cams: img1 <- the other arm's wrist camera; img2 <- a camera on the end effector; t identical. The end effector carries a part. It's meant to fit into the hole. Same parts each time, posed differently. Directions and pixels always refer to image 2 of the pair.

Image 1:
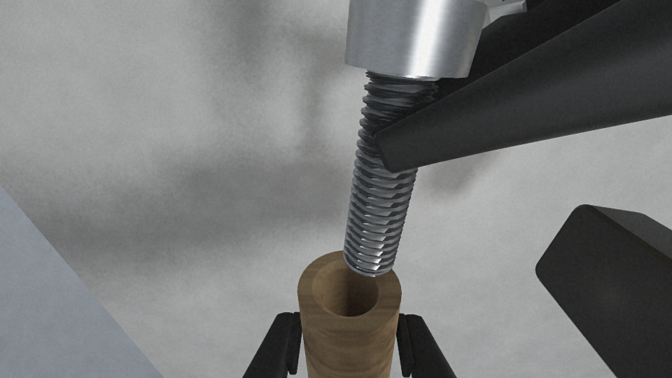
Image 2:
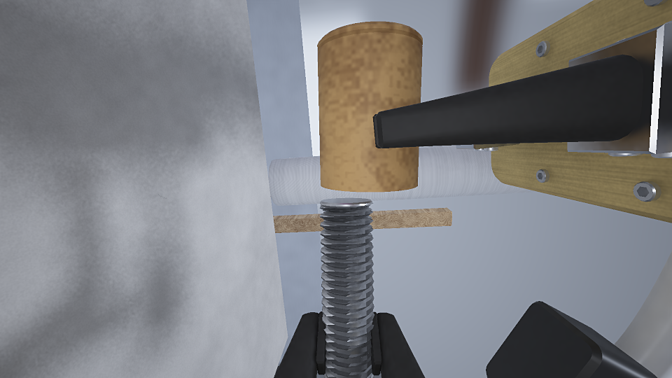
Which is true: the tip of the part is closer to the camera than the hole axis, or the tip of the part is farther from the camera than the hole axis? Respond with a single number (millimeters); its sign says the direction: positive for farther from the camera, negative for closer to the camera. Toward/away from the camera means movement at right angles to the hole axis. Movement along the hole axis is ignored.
-6.2
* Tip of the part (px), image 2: [346, 200]

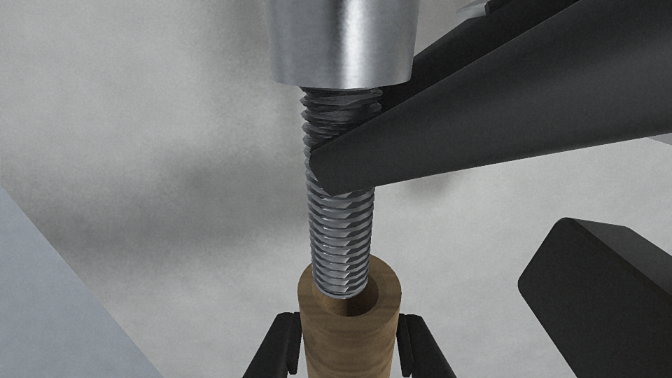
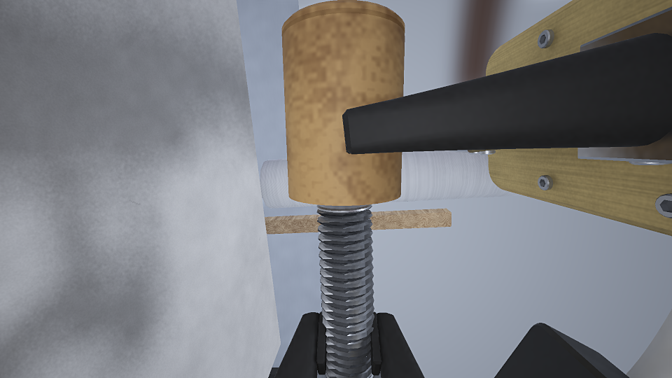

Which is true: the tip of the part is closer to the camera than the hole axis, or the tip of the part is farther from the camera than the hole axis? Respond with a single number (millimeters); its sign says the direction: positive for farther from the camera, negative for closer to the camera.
+2.4
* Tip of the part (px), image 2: [344, 203]

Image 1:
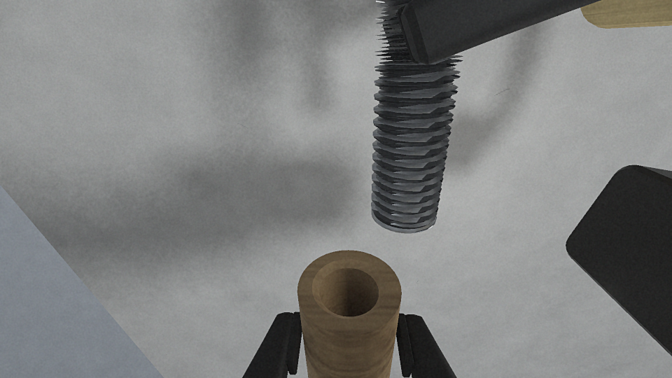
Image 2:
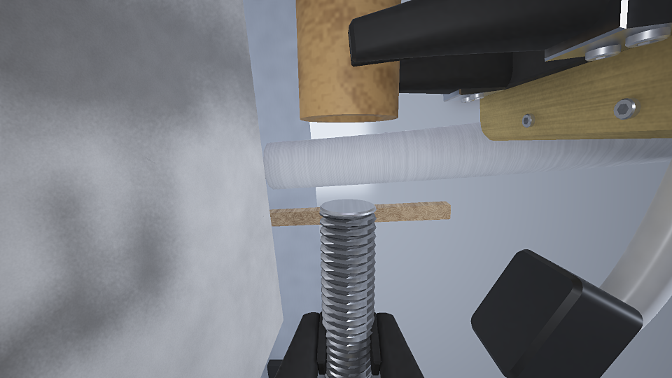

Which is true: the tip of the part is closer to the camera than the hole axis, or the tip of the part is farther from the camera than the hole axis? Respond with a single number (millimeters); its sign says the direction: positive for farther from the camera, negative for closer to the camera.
-13.1
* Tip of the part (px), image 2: [347, 205]
